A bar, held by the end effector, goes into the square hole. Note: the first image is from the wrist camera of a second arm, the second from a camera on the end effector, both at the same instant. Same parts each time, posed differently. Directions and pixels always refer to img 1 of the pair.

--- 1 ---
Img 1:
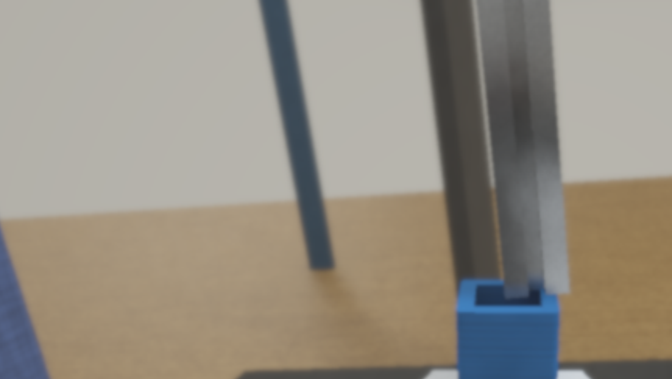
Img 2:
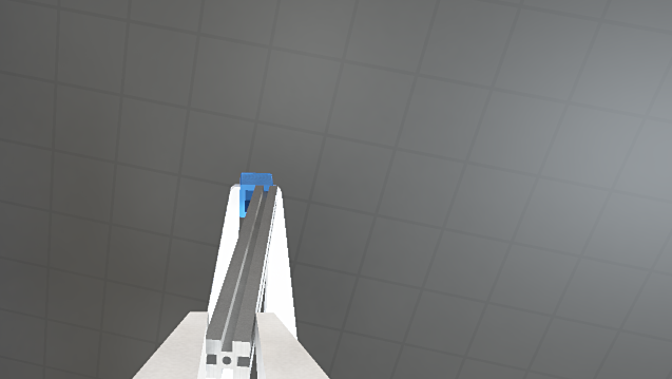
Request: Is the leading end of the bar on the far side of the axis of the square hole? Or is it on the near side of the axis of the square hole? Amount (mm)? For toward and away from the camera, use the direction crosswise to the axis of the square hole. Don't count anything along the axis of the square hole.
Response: 3.0 mm to the far side
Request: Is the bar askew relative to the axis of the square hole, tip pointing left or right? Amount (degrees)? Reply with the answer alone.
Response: 5.6 degrees right
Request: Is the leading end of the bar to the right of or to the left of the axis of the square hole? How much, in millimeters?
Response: 4.4 mm right
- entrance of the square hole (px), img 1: (508, 295)
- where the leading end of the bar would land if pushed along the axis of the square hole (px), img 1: (535, 289)

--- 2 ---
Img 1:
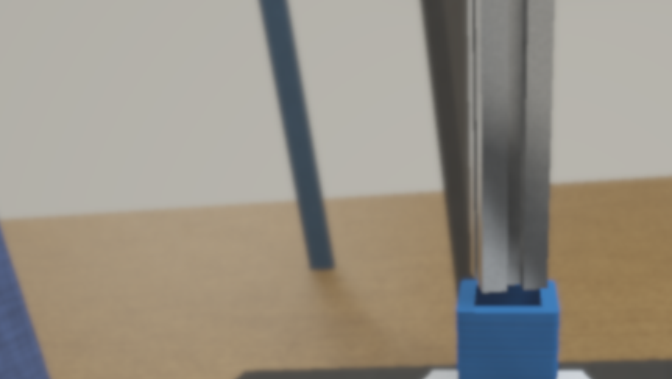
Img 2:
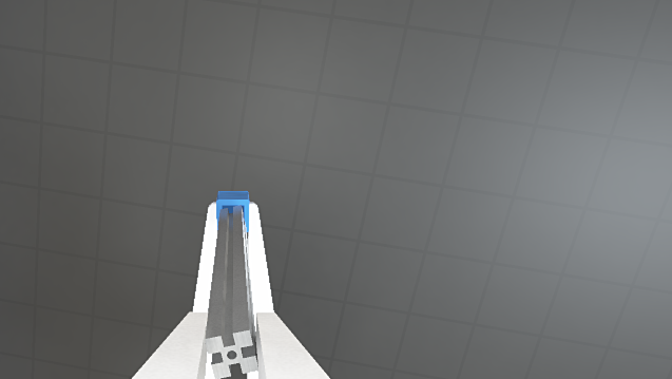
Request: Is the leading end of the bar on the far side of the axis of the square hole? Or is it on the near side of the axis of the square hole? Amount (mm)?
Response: 0.1 mm to the near side
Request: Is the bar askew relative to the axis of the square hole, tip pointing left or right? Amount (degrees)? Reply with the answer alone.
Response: 0.0 degrees
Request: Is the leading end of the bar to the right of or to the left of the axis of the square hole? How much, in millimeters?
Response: 0.0 mm
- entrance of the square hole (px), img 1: (508, 295)
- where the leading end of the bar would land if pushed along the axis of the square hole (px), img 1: (508, 295)

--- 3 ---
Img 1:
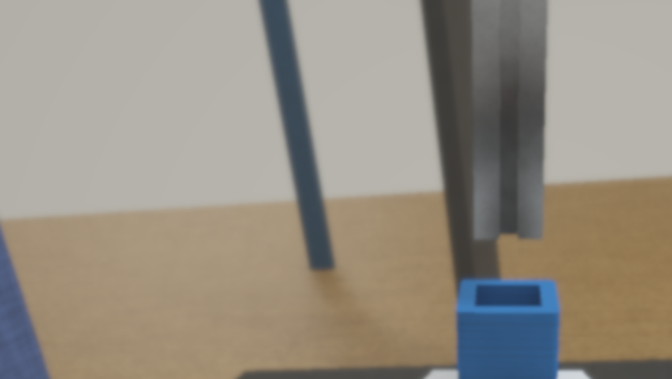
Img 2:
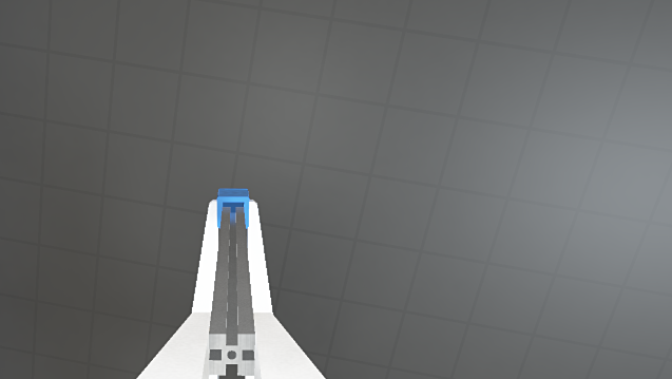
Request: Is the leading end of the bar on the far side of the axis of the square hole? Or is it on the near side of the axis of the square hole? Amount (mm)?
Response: 0.0 mm
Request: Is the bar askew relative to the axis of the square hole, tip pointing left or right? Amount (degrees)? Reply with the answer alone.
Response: 0.0 degrees
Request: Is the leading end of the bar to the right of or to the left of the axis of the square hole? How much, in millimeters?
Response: 0.0 mm
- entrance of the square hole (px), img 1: (508, 295)
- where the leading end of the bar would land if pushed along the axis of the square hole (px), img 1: (508, 295)

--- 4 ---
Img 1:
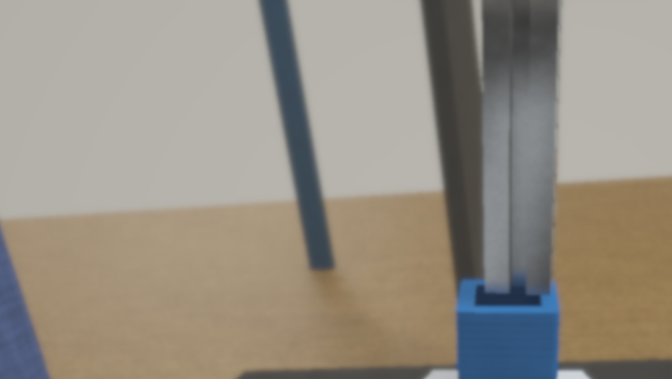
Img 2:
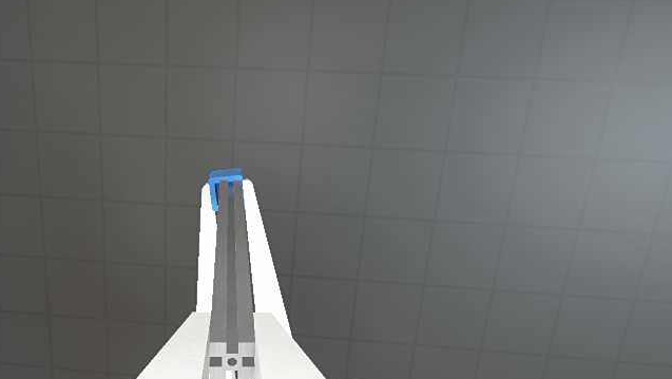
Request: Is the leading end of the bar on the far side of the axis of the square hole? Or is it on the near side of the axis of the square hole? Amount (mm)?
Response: 1.3 mm to the far side
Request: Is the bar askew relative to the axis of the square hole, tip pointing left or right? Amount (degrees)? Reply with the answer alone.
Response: 0.1 degrees right
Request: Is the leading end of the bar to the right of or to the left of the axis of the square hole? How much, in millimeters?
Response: 2.0 mm right
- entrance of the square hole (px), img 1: (508, 295)
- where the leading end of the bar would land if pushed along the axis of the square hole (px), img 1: (520, 292)

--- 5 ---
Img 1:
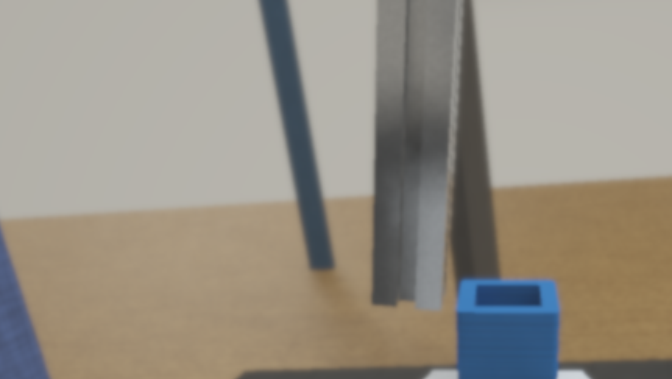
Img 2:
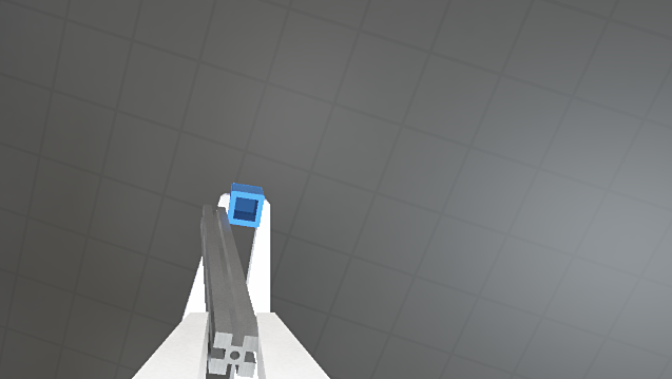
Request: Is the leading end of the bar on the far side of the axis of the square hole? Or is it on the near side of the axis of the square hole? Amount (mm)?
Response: 4.1 mm to the near side
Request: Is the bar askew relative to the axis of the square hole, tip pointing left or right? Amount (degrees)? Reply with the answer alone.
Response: 4.2 degrees left
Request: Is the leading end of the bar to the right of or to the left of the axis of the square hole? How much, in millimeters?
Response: 14.9 mm left
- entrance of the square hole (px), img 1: (508, 295)
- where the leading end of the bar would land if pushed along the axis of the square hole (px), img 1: (411, 305)

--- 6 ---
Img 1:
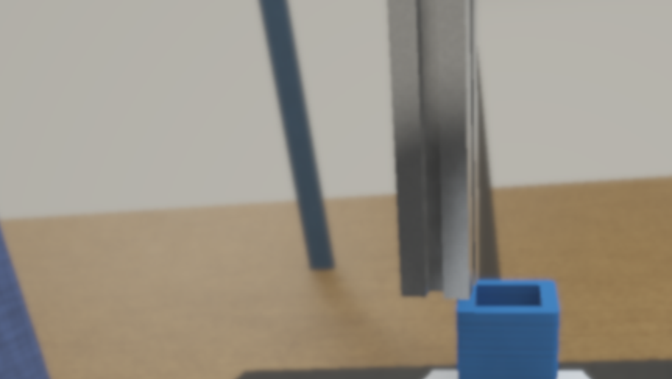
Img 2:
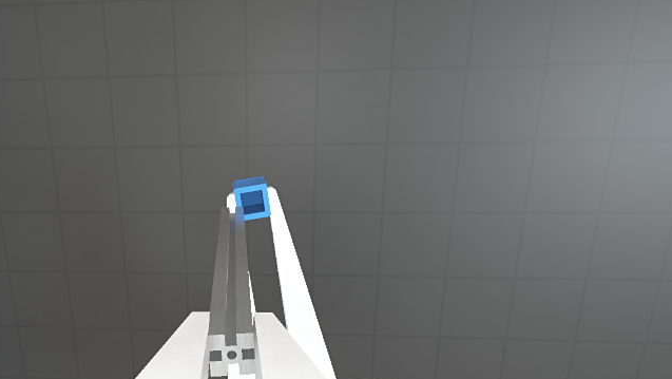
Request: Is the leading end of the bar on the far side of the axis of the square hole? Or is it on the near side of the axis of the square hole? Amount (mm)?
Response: 4.4 mm to the near side
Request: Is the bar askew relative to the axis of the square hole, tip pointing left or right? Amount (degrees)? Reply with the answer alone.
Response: 0.0 degrees
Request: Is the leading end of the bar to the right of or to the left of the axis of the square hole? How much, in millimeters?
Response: 10.2 mm left
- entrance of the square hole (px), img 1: (508, 295)
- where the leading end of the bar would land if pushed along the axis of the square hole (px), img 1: (441, 305)
